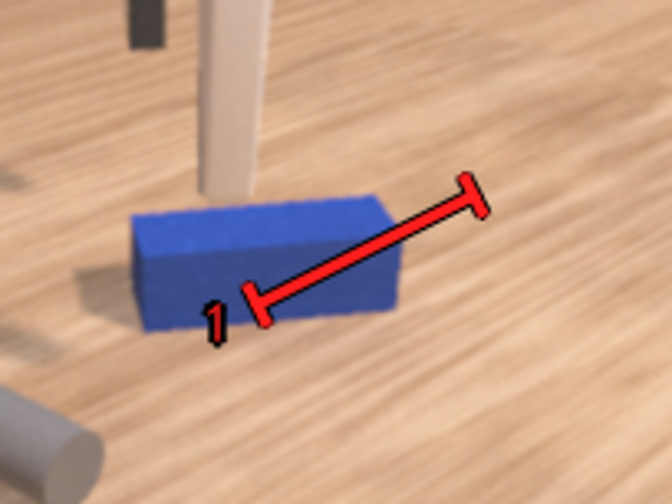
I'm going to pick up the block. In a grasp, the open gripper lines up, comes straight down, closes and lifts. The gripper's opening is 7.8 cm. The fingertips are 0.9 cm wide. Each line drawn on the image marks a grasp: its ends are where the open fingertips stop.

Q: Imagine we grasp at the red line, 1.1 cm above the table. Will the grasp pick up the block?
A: No
